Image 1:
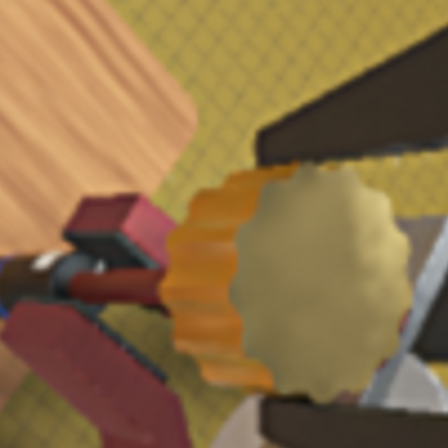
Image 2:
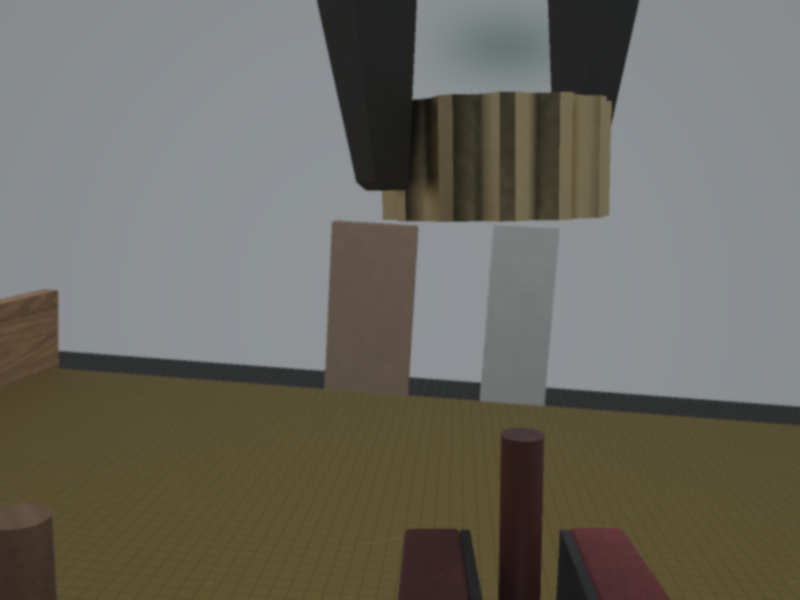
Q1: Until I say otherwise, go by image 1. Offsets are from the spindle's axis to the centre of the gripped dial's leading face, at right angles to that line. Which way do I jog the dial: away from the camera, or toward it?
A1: away
